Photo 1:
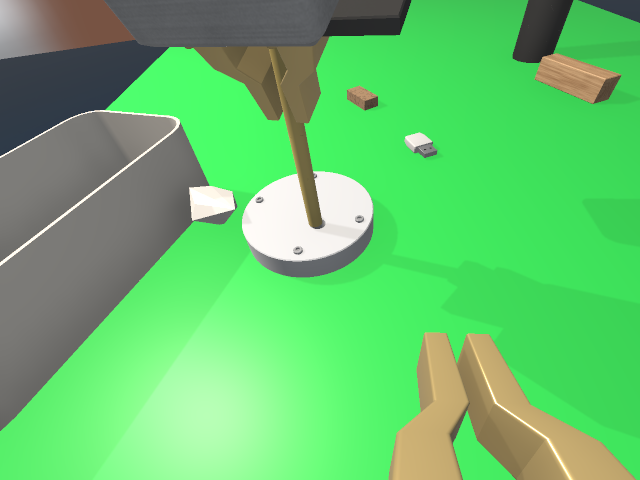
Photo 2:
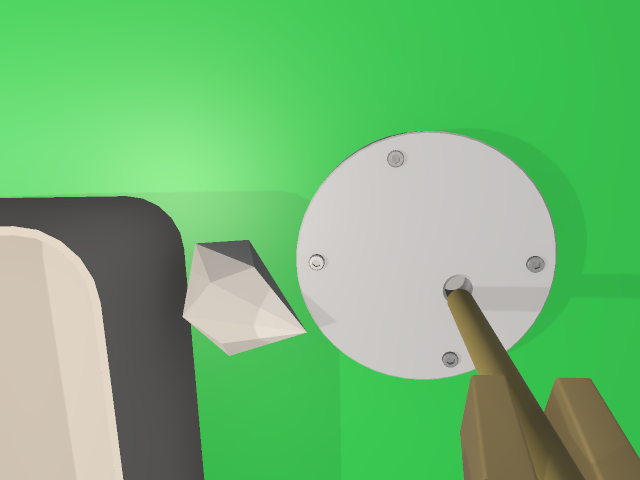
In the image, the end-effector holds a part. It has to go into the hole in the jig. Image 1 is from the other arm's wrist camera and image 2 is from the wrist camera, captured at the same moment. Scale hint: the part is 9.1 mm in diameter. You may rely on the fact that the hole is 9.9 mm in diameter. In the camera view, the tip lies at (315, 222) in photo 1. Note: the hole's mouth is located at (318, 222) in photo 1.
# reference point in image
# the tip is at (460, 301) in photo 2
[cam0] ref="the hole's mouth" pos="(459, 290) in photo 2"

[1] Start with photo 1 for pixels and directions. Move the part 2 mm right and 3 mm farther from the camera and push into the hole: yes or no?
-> Yes. It's already straight, so go ahead.
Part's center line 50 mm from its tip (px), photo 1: (301, 154)
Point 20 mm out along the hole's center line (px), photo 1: (314, 199)
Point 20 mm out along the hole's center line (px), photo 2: (472, 309)
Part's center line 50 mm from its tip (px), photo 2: (493, 364)
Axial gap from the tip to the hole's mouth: 3 mm
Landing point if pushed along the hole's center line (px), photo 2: (458, 298)
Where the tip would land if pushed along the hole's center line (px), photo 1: (316, 225)
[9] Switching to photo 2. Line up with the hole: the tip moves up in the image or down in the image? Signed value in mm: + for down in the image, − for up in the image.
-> -3
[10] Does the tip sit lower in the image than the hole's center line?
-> Yes
